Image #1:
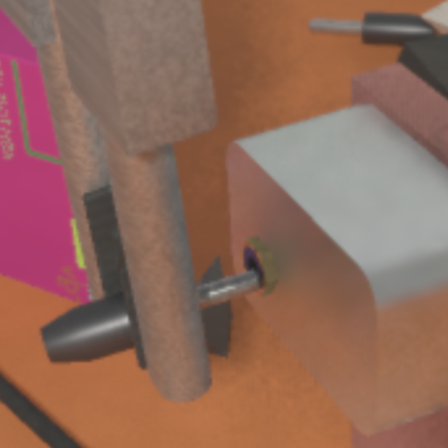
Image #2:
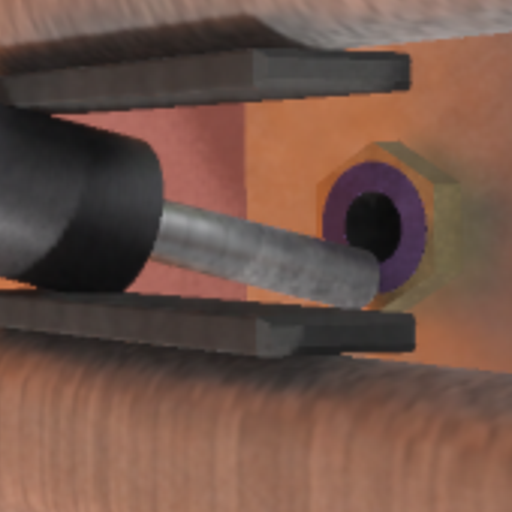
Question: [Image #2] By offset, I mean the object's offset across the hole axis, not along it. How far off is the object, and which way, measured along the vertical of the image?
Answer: 3.5 mm toward the bottom
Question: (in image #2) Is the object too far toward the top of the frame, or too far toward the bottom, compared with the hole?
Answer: Too far toward the bottom
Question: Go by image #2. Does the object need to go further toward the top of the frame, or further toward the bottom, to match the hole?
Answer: Further toward the top
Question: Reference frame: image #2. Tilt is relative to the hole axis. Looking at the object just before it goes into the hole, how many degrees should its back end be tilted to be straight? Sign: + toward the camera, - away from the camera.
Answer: +9°
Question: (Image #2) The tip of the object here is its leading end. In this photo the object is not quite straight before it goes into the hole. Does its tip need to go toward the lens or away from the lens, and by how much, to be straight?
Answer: Away from the lens, 9°
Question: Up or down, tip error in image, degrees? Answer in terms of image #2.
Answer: Down 13°
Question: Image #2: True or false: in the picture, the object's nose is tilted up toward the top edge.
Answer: False
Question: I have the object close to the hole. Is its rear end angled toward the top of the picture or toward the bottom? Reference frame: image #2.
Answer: Top
